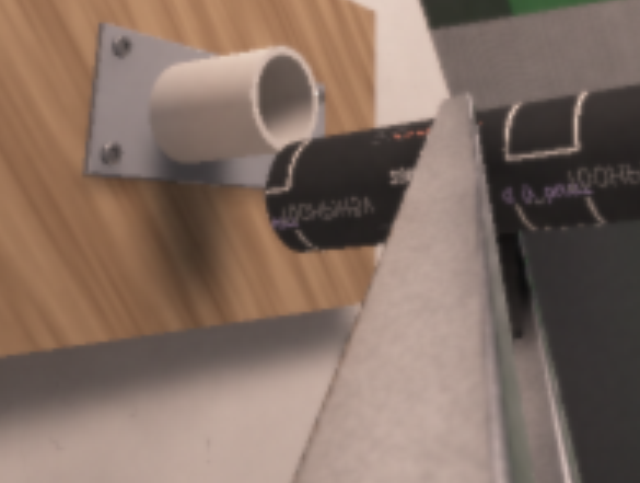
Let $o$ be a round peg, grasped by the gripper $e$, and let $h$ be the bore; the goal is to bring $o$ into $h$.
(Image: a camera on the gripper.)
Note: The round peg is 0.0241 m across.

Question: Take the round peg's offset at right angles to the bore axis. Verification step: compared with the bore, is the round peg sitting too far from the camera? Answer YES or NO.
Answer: NO
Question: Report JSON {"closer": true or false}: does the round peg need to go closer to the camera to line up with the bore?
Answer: {"closer": false}
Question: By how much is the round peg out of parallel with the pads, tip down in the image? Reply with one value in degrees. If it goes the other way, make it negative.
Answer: 3
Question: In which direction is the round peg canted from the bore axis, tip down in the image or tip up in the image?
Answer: down
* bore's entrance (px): [286, 98]
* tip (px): [295, 196]
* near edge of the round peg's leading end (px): [265, 203]
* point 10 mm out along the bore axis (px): [317, 94]
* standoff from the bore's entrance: 23.3 mm
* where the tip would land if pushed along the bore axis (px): [213, 203]
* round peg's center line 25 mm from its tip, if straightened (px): [392, 188]
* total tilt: 3°
